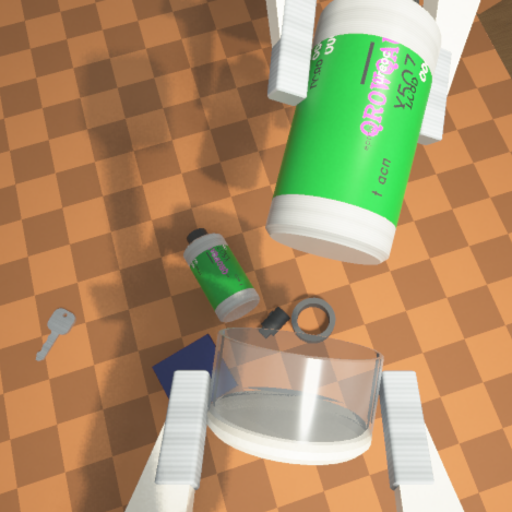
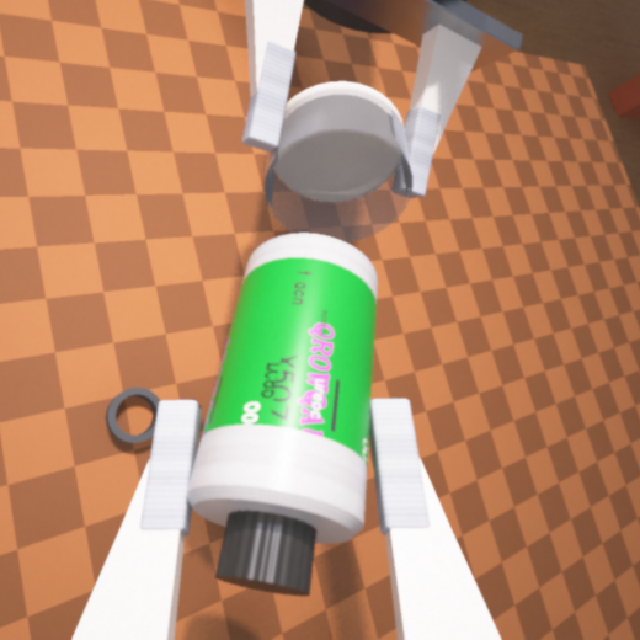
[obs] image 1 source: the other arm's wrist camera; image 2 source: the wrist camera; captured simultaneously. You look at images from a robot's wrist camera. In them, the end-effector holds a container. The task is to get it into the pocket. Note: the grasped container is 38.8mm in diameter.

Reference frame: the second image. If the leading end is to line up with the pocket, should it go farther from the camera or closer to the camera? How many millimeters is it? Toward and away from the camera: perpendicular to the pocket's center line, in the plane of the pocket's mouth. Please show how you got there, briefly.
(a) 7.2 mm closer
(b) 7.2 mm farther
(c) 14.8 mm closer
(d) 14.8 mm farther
The second image: leading end at (312, 274), pocket at (337, 193)
The first image: leading end at (324, 250), pocket at (300, 341)
Let g be the gap along the axis, d the offset away from the second image's camera, and s the offset to the right in the second image
s ≈ -8.2 mm
In the second image it looks 23.3 mm out along the axis: 0.65 g + 0.76 d + 0.03 s = 23.3
In the first image it looks 28.9 mm out along the axis: 0.99 g + 0.11 d - 0.07 s = 28.9
Solving: g = 27.8 mm, d = 7.2 mm
So: a
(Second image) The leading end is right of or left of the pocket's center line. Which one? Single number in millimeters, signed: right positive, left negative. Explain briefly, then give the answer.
Leading end at (312, 274), pocket at (337, 193)
Gap along the axis ≈ 27.7 mm
Pushed straight in, it lands at (312, 210)
Its miss has a component of 25.1 px left
Scale that way ≈ 3.07 px/mm
Offset = 25.1 / 3.07 = 8.2 mm
So: -8.2
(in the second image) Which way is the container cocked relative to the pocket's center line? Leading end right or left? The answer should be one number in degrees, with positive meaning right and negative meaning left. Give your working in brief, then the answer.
Leading end at (312, 274)
50 mm back along its center line: (286, 434)
If it were straight, that would be at (310, 436)
The difference has a component of 24.3 px left
At about 4.17 px/mm, that's 24.3 / 4.17 = 5.8 mm
Its back end leans asin(5.8 / 50) = 7° that way, so its leading end points right
So: 7
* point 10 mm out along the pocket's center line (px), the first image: (306, 307)
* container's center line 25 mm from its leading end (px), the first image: (344, 171)
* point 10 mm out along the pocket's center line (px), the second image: (338, 215)
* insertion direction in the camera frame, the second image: [0.04, -0.81, 0.58]
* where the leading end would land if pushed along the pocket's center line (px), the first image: (311, 338)
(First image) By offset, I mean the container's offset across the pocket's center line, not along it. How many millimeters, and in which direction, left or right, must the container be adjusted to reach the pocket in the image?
3.0 mm, left
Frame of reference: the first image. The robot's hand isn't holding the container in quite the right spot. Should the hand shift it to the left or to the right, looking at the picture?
It should shift it to the left.
